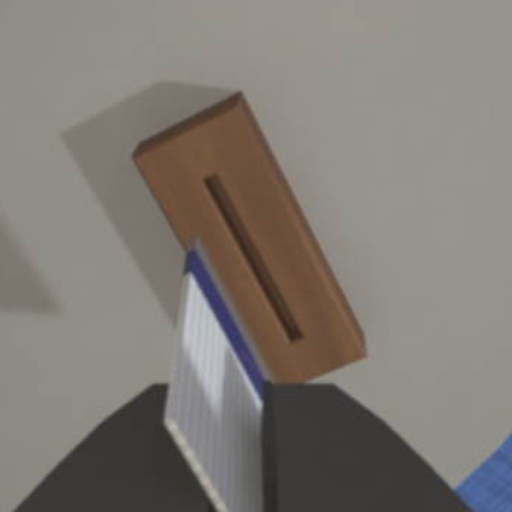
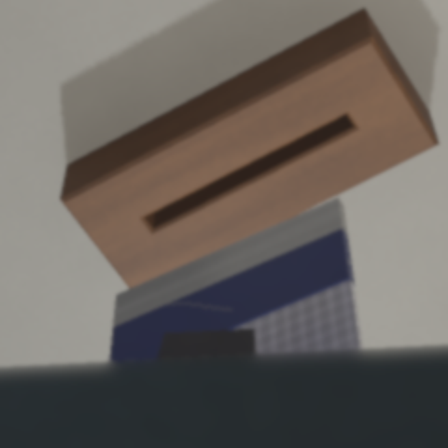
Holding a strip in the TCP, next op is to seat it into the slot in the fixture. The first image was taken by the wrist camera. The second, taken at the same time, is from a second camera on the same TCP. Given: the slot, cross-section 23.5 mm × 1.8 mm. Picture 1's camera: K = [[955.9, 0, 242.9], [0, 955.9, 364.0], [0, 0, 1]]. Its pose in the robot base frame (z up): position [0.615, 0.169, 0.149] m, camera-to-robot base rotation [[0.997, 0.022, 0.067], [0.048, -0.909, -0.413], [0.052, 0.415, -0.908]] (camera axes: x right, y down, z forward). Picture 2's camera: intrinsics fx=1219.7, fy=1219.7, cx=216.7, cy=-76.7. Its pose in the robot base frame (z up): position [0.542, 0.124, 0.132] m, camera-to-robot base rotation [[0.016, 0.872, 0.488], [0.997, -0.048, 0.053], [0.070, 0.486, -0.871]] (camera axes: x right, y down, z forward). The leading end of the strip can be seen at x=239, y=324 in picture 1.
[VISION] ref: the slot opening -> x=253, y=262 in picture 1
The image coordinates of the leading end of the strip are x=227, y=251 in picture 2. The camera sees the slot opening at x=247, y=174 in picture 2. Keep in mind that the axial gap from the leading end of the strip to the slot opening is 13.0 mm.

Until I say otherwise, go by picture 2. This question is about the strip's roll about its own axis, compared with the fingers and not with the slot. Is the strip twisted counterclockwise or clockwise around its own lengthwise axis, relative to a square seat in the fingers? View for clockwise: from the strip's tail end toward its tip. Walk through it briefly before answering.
Across its tip, its midline runs from x=118, y=298 to x=341, y=201
Square in the fingers, that would run from x=100, y=257 to x=354, y=244
So it's rolled about 26° counterclockwise
Answer: Counterclockwise
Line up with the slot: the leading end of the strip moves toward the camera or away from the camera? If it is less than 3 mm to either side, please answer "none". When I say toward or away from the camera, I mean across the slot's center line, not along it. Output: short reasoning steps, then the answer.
Picture 2: tip at x=227, y=251, slot at x=247, y=174
Picture 1: tip at x=239, y=324, slot at x=253, y=262
Let g be the gap along the axis, d the offset away from picture 2's camera, and s the offset to the right in picture 2
s ≈ -2.1 mm
In picture 2 it looks 6.7 mm out along the axis: 0.56 g + 0.83 d + 0.01 s = 6.7
In picture 1 it looks -0.6 mm across the axis (right is positive): 1.0 d - 0.1 s = -0.6
Solving: g = 13.2 mm, d = -0.8 mm
Answer: none
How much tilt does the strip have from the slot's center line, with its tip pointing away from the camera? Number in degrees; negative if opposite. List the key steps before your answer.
If it were straight, the strip would be seen about 38° from end-on
It's seen about 41° from end-on
Its tail end leans 41 - 38 = 3° away from the camera, so its tip points toward the camera
Answer: -3
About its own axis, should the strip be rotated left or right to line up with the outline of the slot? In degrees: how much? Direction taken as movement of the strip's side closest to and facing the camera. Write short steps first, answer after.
Across its tip, its midline runs from x=118, y=298 to x=341, y=201
Matched to the slot, that would run from x=120, y=300 to x=339, y=198
So it's rolled about 2° right
Answer: Left, 2°
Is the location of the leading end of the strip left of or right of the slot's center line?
Left
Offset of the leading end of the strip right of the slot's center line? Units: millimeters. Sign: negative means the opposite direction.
-2.1
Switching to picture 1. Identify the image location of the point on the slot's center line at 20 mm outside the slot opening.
x=242, y=335
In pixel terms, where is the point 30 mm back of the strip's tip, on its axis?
x=237, y=482
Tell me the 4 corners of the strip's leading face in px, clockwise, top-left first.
x=187, y=238, x=196, y=234, x=286, y=402, x=277, y=405
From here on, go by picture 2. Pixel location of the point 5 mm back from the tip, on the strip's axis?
x=227, y=290
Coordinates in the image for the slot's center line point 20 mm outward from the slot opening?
x=253, y=310
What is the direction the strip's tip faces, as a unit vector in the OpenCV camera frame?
[0.00, -0.45, 0.90]
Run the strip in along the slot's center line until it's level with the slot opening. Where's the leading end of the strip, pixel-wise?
x=226, y=168
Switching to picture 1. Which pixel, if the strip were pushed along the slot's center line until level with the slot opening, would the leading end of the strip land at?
x=246, y=278
